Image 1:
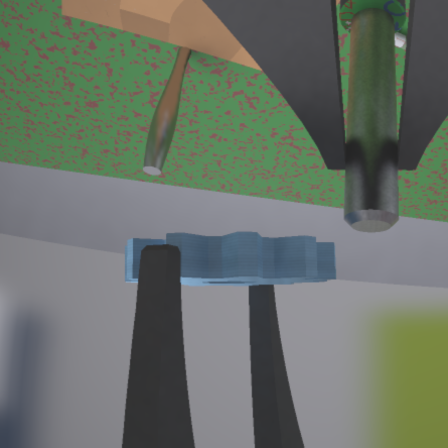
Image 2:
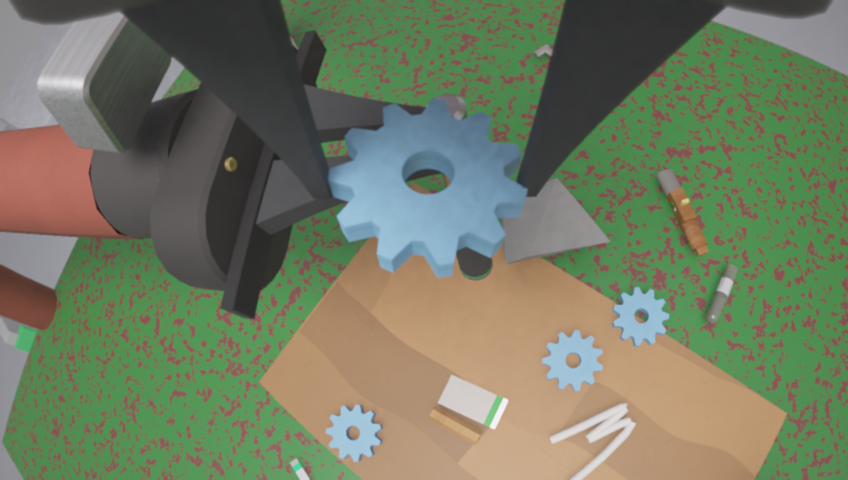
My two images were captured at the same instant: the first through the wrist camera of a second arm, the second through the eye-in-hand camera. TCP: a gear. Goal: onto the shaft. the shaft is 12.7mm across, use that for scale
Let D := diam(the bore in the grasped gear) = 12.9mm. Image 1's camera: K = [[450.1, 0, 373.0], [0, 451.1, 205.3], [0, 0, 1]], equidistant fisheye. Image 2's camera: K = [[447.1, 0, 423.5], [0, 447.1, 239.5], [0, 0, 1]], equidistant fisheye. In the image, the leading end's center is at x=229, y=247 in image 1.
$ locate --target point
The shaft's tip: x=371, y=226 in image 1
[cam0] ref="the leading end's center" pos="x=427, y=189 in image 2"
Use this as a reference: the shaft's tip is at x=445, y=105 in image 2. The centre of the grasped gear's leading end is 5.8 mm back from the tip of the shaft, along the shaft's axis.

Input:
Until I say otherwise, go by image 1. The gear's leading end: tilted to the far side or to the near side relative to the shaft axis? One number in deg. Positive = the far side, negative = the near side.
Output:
-8
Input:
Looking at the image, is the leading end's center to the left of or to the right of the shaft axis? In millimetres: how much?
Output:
32.4 mm left
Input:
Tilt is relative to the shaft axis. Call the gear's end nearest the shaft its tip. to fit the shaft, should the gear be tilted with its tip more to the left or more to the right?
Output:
right
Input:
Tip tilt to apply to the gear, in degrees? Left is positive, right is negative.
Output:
-5°
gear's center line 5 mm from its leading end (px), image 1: x=229, y=269
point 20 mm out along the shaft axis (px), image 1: x=370, y=314
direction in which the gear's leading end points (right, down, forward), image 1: [-0.05, -0.98, 0.20]
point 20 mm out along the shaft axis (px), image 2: x=435, y=59
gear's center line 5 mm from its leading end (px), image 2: x=428, y=178
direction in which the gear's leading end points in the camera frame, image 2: [0.01, 0.43, 0.90]
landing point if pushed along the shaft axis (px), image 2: x=431, y=199
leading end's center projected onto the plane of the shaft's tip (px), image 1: x=231, y=223
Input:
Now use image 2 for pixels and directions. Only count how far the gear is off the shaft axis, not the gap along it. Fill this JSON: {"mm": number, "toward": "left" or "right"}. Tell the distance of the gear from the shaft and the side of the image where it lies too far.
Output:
{"mm": 10.4, "toward": "left"}
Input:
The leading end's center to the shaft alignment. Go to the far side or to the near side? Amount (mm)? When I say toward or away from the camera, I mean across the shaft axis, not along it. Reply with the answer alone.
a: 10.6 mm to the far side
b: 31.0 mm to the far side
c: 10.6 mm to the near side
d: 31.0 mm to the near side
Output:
b
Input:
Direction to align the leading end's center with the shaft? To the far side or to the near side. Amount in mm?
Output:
31.0 mm to the far side
